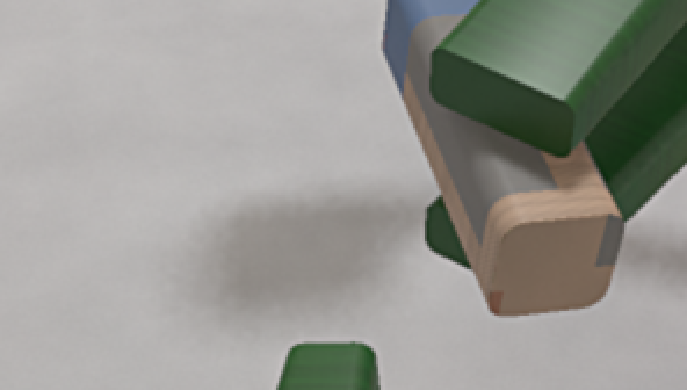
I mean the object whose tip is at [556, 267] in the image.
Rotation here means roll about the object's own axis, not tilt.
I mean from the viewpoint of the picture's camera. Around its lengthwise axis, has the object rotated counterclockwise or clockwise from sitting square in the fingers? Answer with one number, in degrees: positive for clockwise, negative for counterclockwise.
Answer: 5

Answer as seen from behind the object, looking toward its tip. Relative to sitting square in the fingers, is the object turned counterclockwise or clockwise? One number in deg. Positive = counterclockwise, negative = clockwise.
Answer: 5

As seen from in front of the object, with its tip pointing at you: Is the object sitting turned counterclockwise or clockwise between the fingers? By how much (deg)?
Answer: clockwise, 5 degrees

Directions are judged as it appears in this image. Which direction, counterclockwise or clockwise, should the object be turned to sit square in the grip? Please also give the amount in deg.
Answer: counterclockwise, 5 degrees
